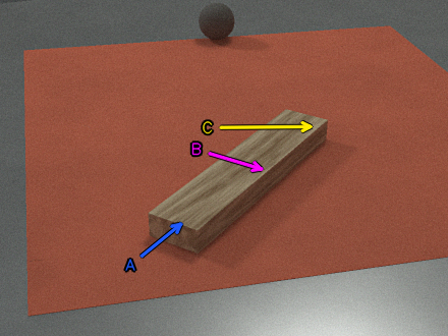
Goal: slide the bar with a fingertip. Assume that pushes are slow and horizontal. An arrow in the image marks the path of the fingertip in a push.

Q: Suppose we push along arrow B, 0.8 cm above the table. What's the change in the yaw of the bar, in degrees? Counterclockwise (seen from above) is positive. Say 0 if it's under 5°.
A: -19
